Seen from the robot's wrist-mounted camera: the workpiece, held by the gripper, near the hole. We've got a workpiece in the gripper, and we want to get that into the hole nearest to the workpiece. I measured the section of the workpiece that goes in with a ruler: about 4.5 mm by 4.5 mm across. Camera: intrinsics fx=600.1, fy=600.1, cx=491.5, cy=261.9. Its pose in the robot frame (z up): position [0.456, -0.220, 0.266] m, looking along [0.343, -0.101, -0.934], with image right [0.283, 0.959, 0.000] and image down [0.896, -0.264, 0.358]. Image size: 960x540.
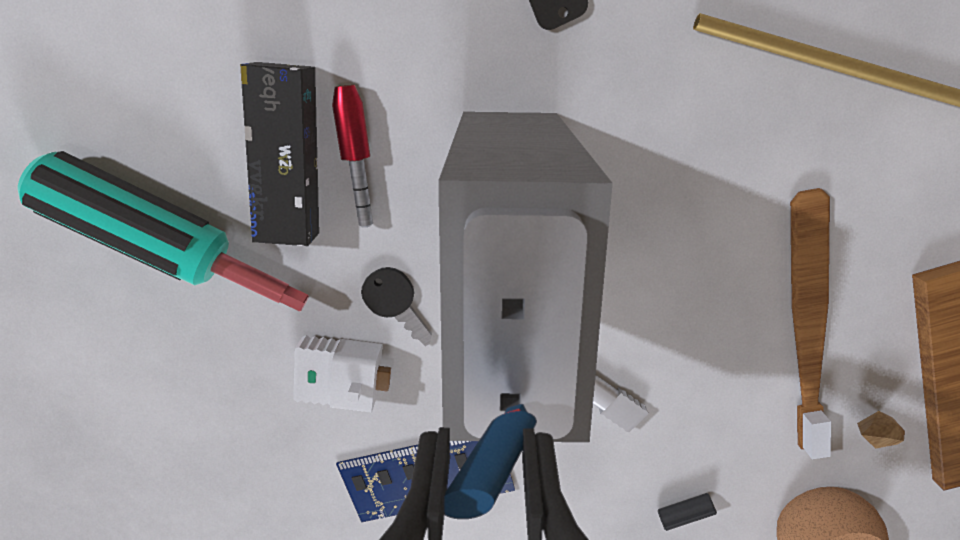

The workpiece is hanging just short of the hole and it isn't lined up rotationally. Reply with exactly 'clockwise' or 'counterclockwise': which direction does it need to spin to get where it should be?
clockwise

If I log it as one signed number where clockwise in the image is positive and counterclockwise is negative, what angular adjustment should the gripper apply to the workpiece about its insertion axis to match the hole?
30°

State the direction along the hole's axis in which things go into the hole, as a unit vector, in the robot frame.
[0.00, 0.00, -1.00]

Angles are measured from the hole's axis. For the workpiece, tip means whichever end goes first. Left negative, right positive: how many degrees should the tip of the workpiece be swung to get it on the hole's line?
-20°

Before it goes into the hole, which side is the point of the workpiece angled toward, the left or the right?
It's angled toward the right.

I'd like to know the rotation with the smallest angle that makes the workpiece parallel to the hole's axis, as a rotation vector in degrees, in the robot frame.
[-19, 8, 0]

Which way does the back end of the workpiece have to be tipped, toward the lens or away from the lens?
Away from the lens

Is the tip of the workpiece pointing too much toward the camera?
No

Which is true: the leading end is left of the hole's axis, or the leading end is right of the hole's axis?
Right

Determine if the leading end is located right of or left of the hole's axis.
Right

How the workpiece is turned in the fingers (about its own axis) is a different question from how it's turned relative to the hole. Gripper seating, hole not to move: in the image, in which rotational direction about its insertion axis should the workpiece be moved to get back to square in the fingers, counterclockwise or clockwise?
Clockwise

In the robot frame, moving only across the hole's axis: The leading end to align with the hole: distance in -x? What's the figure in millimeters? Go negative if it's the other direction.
1.7

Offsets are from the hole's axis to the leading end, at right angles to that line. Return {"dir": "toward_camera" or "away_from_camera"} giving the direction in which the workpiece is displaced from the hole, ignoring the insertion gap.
{"dir": "away_from_camera"}

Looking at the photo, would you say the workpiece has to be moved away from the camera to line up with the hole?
No

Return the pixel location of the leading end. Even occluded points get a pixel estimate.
(521, 409)

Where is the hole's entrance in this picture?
(510, 402)

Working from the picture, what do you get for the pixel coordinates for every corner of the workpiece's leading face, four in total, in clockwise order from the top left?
(513, 406), (523, 403), (528, 413), (518, 416)

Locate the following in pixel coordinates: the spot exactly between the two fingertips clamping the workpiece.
(486, 442)

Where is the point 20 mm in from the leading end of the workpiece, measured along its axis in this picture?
(492, 459)

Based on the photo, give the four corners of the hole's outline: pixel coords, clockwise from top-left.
(500, 393), (521, 393), (520, 411), (499, 411)

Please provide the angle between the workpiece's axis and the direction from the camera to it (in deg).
37

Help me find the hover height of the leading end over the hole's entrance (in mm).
1.6

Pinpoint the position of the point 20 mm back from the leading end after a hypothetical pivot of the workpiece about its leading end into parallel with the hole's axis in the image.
(525, 465)

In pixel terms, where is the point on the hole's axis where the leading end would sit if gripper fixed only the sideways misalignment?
(510, 406)

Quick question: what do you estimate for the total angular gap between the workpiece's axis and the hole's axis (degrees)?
21
